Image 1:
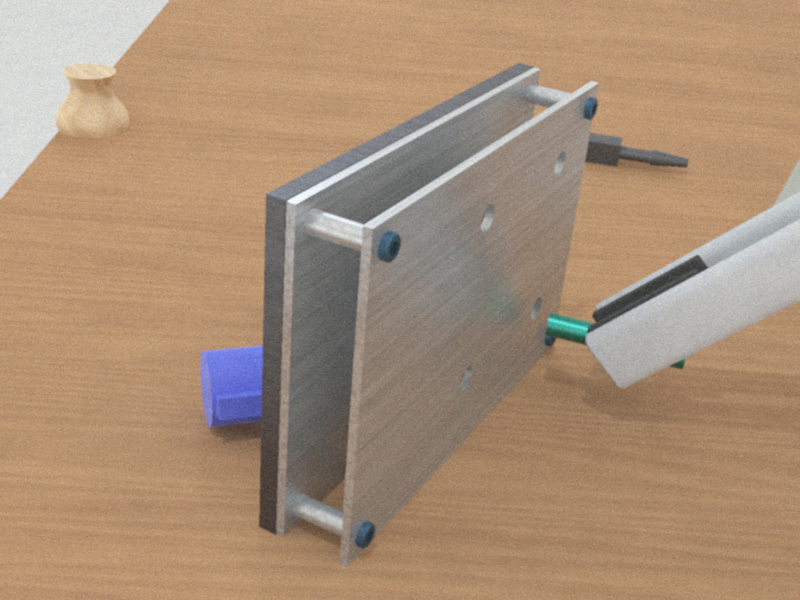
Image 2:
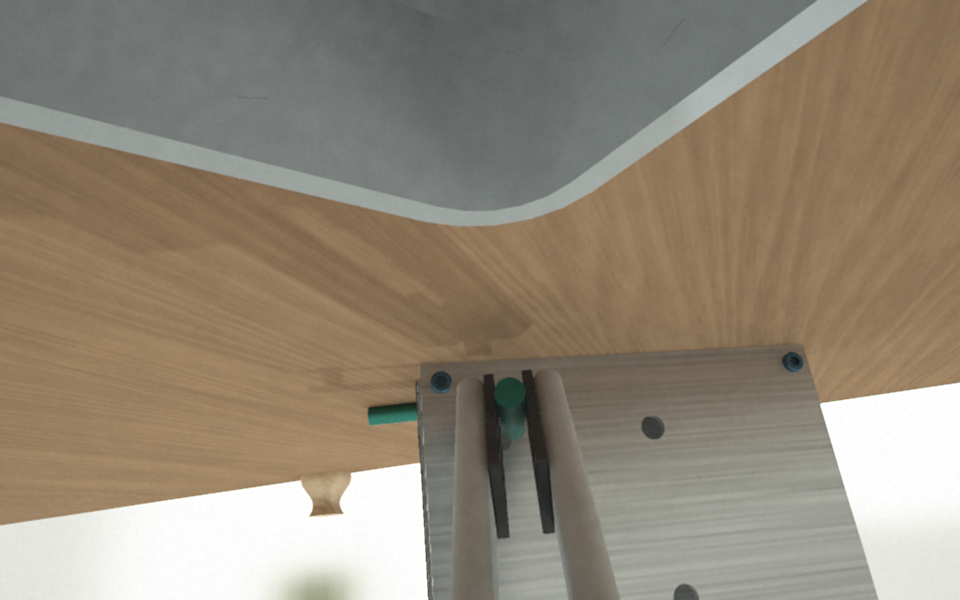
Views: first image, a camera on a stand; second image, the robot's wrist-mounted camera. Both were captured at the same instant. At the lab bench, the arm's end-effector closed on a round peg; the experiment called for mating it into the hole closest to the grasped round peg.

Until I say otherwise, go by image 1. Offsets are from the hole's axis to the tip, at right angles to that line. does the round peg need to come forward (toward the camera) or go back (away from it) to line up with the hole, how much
back, 1.6 mm

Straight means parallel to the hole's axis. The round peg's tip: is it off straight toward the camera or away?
Toward, by 11°.

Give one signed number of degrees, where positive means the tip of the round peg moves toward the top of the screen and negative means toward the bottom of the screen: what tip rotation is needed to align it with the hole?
5

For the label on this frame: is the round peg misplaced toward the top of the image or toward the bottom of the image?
Bottom

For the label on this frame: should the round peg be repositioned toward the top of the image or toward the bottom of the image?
Top

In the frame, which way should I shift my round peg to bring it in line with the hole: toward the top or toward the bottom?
top
